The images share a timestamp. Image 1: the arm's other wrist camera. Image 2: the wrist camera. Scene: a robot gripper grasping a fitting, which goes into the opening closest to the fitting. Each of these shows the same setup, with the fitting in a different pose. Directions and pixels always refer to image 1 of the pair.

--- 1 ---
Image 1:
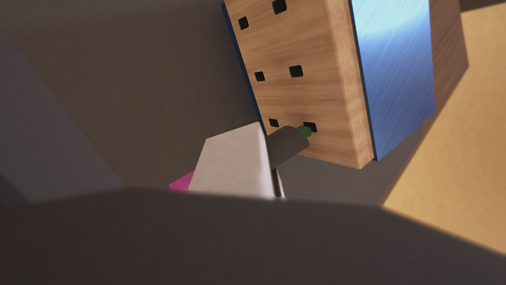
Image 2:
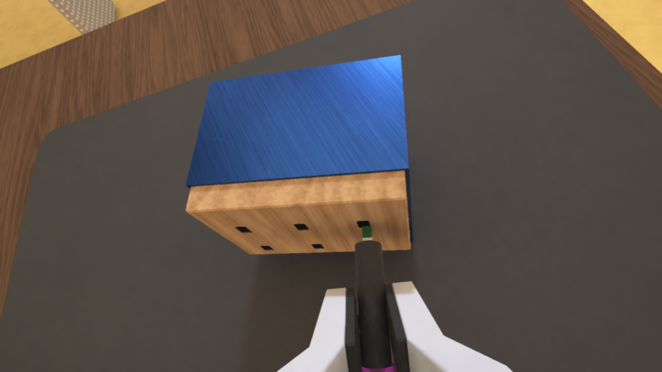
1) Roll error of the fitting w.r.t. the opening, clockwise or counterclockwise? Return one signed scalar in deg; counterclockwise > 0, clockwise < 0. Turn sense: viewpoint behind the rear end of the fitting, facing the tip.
-6

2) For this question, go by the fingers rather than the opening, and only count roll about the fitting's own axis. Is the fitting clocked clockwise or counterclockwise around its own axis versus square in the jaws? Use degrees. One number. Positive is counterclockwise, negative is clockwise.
1

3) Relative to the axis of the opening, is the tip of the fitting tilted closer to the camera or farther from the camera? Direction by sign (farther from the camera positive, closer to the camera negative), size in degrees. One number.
-7

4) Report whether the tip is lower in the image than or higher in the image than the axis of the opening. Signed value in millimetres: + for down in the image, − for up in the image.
0.2

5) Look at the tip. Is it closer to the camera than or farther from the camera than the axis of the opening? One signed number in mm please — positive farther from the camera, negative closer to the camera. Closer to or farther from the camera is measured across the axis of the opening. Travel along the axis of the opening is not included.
1.4
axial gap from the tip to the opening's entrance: 0.9 mm

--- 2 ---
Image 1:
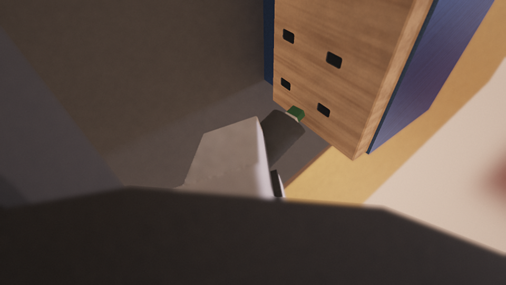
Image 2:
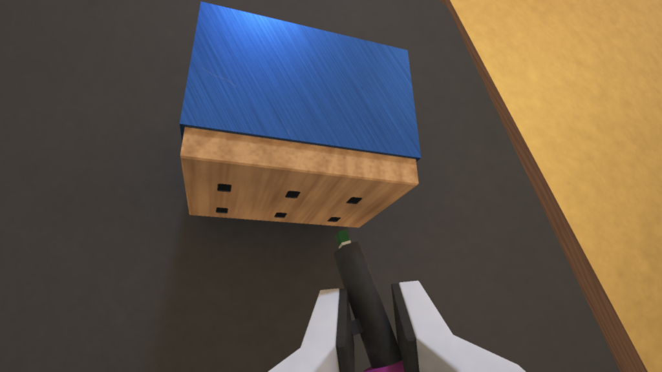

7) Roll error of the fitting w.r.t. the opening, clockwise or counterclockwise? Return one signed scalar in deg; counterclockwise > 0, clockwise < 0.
7

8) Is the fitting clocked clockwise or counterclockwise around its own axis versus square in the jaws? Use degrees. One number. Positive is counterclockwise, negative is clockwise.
-17

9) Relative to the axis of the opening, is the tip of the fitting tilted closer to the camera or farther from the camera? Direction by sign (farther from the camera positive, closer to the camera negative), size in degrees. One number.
-11

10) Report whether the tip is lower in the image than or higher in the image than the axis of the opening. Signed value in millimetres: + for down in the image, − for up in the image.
-4.2

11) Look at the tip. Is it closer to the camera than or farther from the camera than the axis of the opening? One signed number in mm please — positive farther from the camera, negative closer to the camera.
-2.1
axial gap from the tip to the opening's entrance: 10.6 mm

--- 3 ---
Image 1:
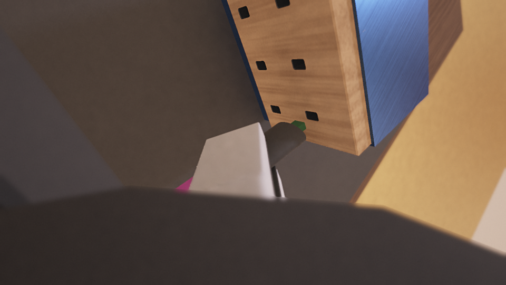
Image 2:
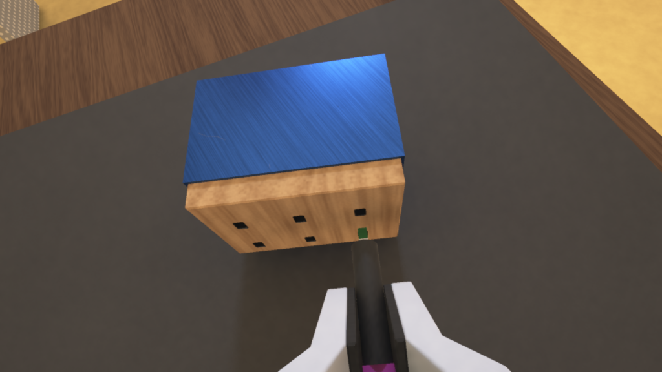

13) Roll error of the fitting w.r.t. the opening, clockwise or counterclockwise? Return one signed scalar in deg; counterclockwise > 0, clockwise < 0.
0

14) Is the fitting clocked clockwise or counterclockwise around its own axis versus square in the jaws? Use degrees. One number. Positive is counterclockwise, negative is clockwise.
0

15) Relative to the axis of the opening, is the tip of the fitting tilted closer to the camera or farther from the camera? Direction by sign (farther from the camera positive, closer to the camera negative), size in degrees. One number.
0

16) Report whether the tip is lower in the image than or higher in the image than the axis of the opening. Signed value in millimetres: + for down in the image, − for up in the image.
0.0

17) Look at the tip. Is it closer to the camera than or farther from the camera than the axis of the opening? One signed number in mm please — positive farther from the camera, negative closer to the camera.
0.0
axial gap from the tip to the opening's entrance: 6.3 mm
